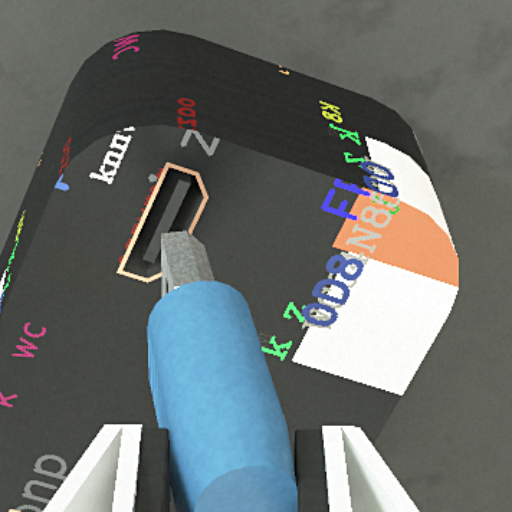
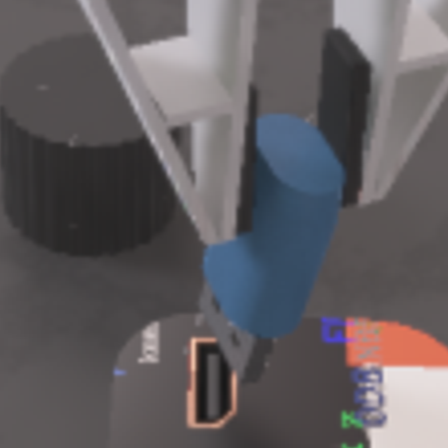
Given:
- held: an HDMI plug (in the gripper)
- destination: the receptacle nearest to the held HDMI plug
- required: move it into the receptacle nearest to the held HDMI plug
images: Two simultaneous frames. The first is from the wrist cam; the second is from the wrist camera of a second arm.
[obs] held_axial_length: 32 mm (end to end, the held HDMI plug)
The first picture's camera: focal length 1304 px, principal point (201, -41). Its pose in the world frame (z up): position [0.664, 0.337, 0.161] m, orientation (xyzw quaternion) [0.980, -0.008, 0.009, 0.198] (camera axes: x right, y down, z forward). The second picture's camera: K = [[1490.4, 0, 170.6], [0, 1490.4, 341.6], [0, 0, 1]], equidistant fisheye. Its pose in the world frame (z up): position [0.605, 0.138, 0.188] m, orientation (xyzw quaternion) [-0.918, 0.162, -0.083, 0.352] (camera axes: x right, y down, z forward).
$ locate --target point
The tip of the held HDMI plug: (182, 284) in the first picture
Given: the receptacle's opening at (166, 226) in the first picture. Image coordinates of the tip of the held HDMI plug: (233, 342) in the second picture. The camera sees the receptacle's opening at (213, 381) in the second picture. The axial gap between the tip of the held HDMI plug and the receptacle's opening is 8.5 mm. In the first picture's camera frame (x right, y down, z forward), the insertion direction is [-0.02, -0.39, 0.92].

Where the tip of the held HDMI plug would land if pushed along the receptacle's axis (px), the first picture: (182, 237)

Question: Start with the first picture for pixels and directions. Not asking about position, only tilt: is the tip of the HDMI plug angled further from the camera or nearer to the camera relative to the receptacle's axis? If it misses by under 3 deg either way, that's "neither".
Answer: neither
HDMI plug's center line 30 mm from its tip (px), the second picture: (293, 164)
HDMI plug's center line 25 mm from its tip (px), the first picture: (230, 466)
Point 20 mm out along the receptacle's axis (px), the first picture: (165, 346)

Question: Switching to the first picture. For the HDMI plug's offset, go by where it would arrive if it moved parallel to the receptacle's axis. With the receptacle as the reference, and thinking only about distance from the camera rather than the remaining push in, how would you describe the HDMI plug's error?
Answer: Further from the camera than the target

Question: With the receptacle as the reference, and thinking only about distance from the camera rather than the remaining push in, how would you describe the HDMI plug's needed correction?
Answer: Closer to the camera
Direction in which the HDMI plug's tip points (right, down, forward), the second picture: [-0.20, 0.68, 0.71]
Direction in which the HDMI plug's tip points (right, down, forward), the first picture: [-0.18, -0.42, 0.89]
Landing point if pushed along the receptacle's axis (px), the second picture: (229, 386)

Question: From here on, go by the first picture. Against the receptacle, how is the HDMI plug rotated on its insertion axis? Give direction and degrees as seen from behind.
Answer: Anticlockwise 22°

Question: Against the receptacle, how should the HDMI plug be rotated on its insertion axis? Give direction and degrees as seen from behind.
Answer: Clockwise 22°
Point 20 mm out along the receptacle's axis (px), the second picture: (222, 274)

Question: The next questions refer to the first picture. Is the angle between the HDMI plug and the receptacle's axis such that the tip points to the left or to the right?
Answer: Left

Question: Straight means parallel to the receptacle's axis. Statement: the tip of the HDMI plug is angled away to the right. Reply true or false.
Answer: false
